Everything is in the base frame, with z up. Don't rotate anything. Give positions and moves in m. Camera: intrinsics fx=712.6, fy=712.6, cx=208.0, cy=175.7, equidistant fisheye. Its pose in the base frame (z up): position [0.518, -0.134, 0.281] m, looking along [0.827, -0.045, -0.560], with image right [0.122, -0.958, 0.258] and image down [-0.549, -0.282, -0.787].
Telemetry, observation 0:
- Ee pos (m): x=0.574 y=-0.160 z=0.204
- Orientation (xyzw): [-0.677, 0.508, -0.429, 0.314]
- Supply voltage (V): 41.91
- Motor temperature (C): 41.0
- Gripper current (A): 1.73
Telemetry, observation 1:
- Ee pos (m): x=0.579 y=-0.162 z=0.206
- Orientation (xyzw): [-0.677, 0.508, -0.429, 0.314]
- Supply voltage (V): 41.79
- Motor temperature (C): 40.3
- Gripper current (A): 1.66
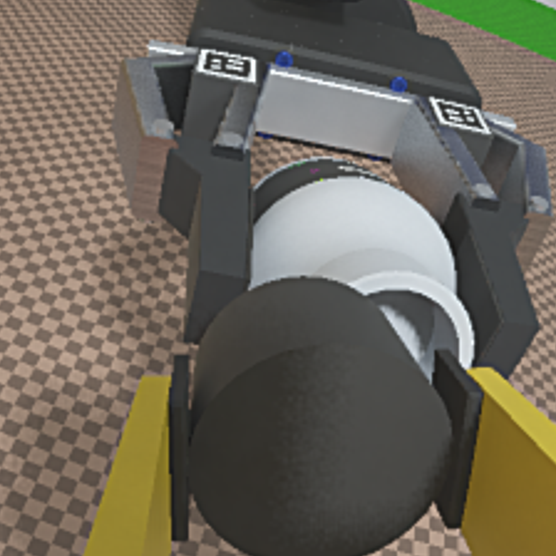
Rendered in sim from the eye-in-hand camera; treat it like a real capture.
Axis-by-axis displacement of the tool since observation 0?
x=0.005 y=-0.002 z=0.002
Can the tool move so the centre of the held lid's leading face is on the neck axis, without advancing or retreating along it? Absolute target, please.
x=0.582 y=-0.175 z=0.211
